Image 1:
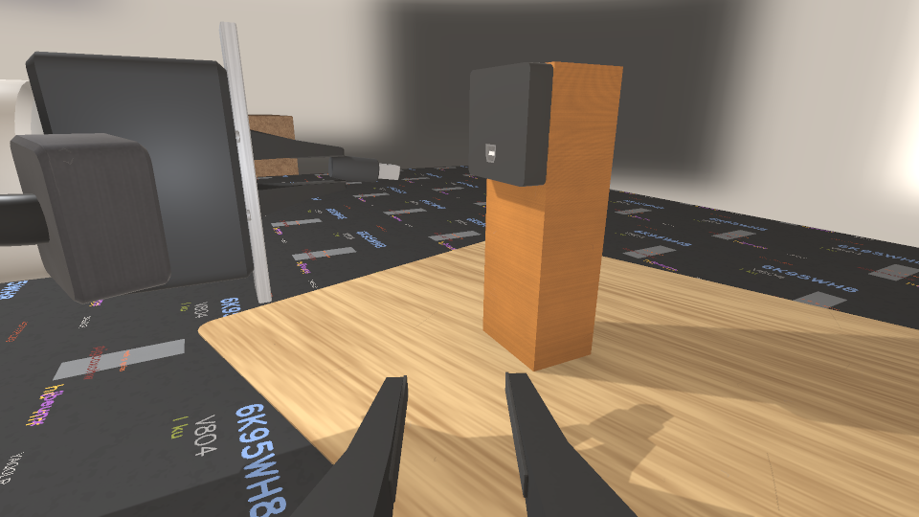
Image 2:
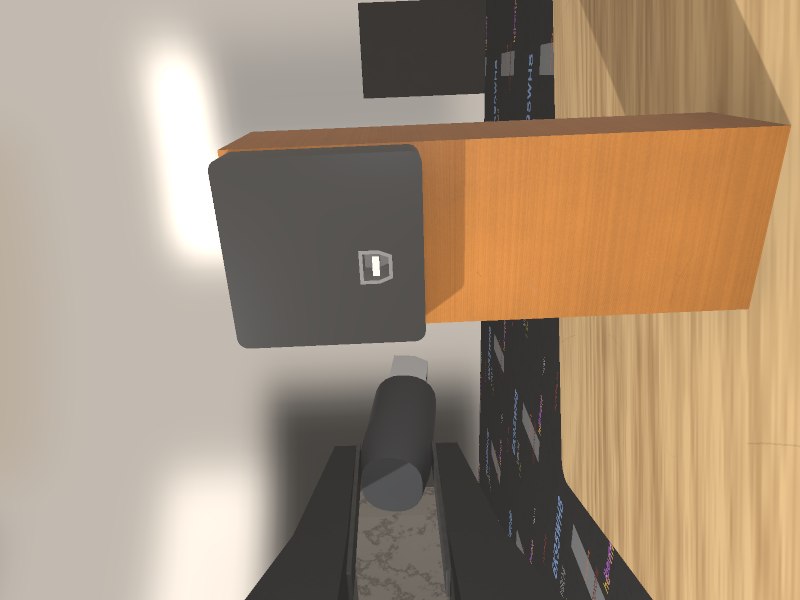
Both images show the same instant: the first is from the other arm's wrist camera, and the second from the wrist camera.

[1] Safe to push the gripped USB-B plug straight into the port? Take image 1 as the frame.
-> Not yet. Swing the gripped USB-B plug's back end 7 deg toward the bottom of the picture, pivoting on its tip. Move the gripped USB-B plug 8.1 mm toward the top of the picture and 5.1 mm toward the viewer. Then push it straight in.
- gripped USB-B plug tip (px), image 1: [397, 172]
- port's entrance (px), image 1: [490, 153]
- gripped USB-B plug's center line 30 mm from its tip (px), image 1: [341, 167]
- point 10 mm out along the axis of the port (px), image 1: [475, 154]
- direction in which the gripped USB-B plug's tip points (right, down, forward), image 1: [0.88, -0.01, 0.47]
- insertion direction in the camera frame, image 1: [0.89, -0.14, 0.44]
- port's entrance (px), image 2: [375, 267]
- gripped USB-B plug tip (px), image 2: [411, 371]
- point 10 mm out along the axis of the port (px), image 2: [375, 279]
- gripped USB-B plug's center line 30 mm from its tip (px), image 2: [395, 463]
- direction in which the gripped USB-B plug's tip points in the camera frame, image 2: [0.11, -0.41, 0.91]
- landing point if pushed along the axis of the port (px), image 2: [404, 278]
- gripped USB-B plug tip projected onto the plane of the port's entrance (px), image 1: [486, 167]
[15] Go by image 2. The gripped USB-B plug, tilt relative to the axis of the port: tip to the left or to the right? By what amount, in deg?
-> right, 7 deg
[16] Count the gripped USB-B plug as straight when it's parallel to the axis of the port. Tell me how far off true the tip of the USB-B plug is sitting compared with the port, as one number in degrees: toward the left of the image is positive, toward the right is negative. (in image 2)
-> -7°
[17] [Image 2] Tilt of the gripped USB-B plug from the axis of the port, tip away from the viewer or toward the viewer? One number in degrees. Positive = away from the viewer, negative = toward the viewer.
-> -1
